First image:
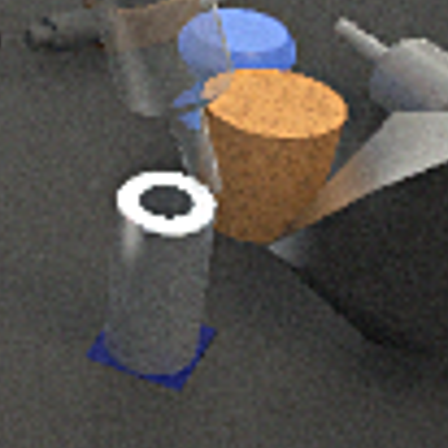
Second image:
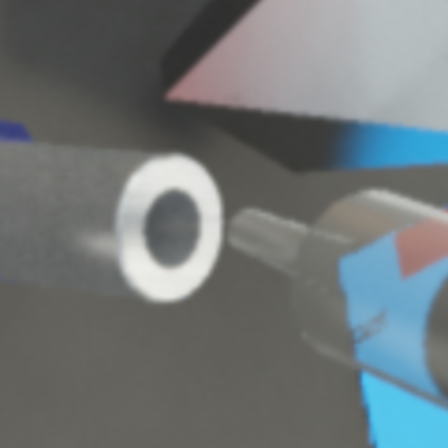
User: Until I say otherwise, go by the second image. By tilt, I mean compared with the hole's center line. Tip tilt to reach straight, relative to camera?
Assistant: 16° toward the camera.
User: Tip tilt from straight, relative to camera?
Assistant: 16° away from the camera.
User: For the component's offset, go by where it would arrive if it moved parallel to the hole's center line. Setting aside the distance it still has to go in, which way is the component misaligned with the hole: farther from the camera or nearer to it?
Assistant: Farther
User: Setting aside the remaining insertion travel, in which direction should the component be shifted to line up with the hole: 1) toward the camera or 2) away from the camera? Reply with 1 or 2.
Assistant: 1
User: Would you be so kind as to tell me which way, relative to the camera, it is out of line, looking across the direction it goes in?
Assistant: Away from the camera
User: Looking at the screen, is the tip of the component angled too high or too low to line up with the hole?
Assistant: Too high
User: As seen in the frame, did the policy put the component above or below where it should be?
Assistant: Above
